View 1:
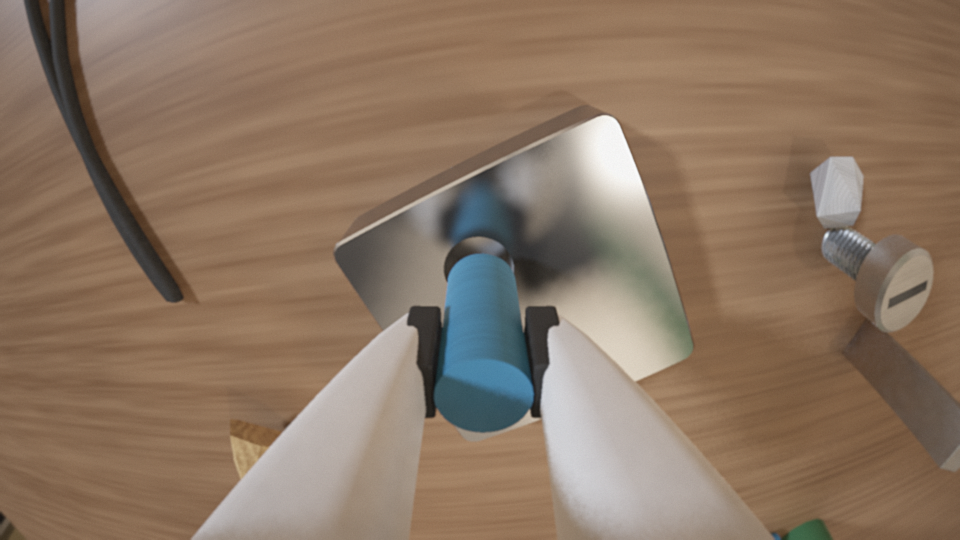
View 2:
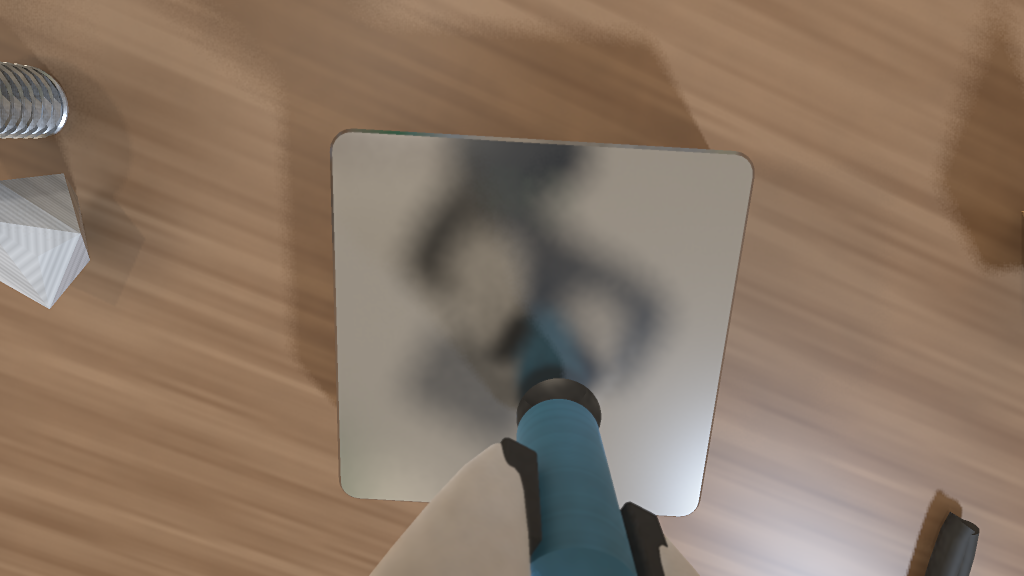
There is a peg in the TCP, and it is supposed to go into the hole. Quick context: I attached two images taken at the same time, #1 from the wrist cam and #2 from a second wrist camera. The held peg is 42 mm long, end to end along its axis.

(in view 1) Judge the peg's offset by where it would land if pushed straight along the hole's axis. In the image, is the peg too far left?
No
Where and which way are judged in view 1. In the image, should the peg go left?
Yes
